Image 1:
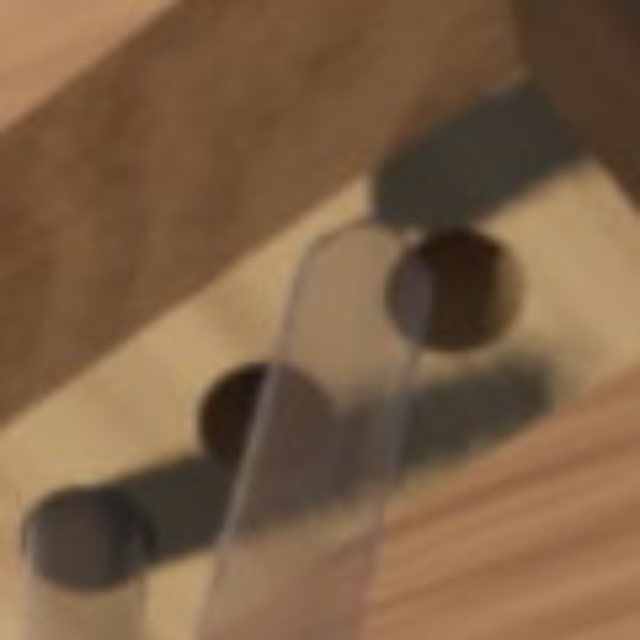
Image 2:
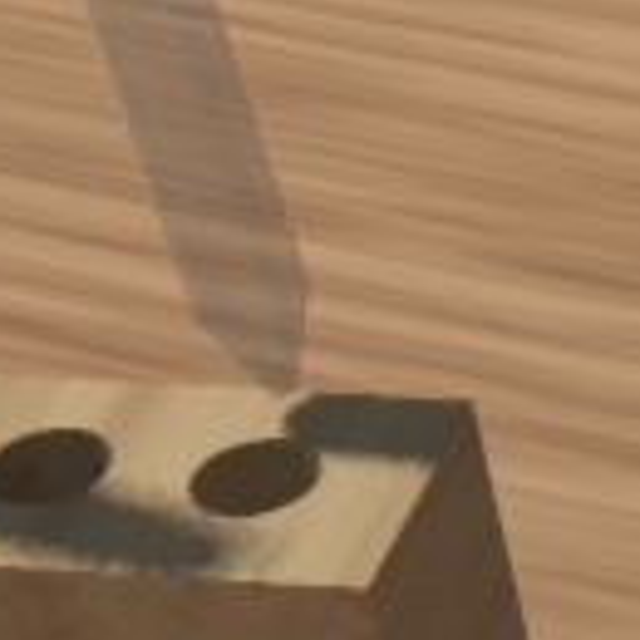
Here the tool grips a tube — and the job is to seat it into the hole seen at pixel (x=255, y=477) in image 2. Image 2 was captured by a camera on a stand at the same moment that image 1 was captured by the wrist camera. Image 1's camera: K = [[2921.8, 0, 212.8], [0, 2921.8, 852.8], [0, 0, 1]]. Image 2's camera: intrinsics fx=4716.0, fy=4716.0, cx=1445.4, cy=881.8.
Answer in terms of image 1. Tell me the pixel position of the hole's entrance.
(455, 293)
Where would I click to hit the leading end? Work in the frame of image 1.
(377, 226)
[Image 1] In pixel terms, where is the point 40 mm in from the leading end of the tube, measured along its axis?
(298, 554)
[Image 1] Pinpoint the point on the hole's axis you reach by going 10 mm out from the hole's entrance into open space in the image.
(466, 368)
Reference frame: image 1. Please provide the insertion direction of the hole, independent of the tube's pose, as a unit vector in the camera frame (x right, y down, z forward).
[-0.02, -0.67, 0.75]
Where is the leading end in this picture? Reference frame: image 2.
(282, 391)
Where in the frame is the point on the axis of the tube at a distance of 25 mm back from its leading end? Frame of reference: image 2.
(183, 101)
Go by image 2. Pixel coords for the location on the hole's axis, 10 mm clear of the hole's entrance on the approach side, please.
(226, 371)
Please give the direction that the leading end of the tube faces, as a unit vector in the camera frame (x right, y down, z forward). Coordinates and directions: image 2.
[0.17, 0.83, 0.53]
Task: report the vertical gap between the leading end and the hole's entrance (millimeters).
2 mm
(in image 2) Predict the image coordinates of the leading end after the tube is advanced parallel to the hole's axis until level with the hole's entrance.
(287, 411)
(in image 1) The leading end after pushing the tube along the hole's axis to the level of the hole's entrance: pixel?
(375, 212)
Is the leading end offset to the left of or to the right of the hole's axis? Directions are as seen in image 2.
Right
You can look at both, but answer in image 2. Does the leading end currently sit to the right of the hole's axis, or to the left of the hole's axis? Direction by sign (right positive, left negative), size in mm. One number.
4
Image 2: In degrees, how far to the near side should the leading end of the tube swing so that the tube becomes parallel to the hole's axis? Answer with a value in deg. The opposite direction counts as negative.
-10
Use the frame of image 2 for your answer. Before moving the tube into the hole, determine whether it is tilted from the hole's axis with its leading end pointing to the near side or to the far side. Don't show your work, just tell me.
Near side
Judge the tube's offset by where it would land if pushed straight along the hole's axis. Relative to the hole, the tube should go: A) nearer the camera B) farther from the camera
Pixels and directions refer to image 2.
A
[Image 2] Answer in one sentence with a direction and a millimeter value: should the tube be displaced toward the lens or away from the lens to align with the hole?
It should be displaced 8 mm toward the lens.
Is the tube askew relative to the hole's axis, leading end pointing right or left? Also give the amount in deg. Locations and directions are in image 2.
Right, 4 deg
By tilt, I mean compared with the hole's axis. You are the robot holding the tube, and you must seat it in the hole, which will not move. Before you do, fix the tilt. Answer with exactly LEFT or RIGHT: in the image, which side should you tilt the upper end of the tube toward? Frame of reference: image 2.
RIGHT
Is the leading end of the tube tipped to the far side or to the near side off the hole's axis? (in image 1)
Far side
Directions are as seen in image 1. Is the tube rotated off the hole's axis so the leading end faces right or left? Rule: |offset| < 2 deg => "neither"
Right
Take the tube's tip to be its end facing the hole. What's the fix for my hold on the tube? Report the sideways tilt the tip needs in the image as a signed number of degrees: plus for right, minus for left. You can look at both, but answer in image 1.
-10°
